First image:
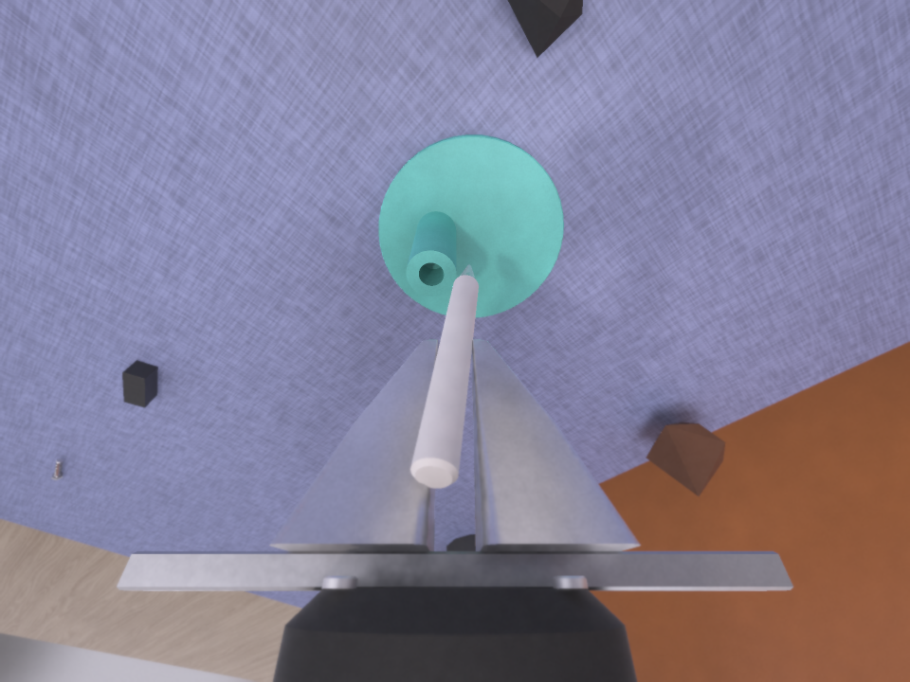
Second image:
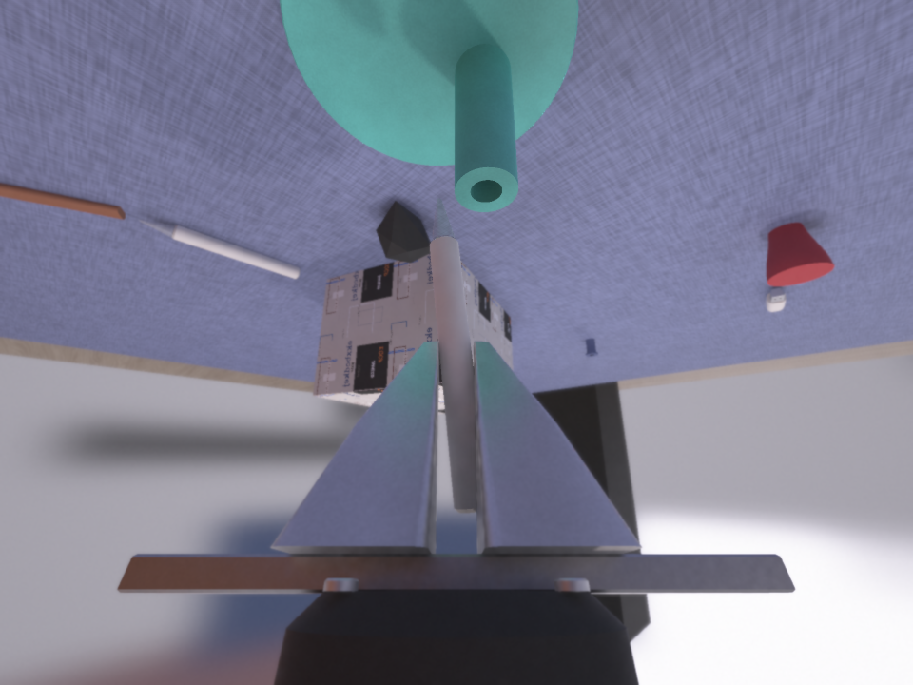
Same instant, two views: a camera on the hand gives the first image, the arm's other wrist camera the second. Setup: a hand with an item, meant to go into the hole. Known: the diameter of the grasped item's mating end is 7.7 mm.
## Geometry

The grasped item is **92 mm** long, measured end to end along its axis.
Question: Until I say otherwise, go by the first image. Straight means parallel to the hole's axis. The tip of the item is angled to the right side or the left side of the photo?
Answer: It is angled to the right side.
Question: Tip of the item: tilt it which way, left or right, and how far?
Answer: 6° to the left
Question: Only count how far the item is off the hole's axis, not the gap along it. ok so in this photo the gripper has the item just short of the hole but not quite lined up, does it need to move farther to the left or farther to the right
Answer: farther to the left
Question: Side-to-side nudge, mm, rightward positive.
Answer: -14.8 mm
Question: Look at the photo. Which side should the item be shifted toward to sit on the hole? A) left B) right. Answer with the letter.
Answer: A
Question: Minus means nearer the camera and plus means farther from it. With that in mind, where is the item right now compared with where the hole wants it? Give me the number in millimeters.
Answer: -4.0 mm
